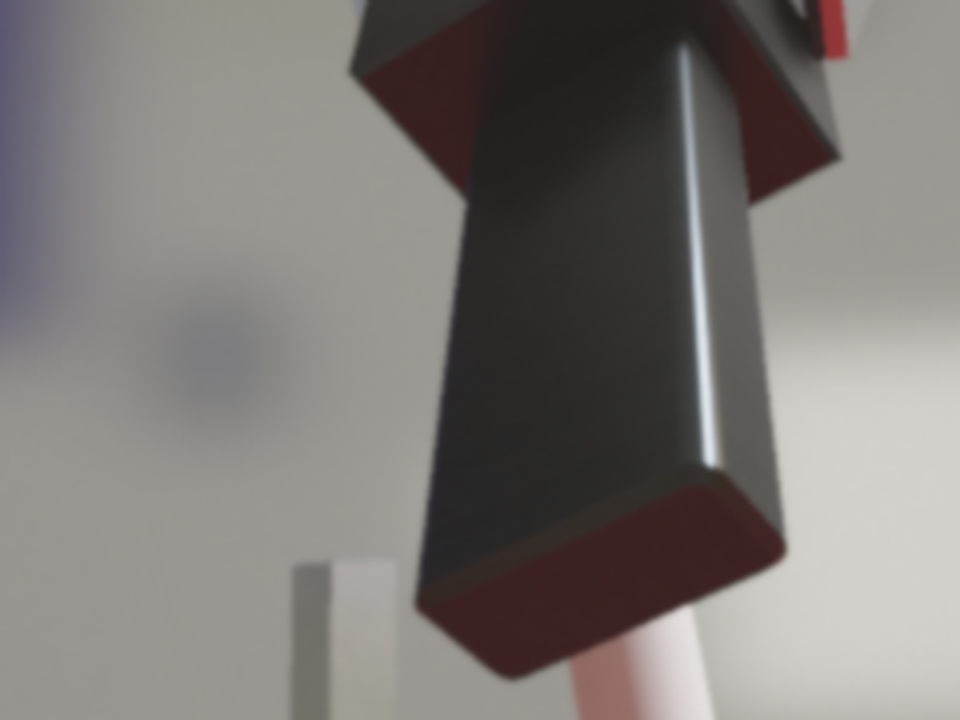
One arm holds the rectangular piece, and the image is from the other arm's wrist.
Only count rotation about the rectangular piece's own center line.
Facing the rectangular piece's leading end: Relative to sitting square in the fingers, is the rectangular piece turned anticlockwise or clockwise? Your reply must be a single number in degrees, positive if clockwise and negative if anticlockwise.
-23
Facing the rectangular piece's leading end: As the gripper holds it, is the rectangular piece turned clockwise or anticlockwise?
Anticlockwise
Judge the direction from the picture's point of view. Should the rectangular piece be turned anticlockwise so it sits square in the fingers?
No
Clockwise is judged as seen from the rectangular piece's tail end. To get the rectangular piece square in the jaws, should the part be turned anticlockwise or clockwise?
Anticlockwise
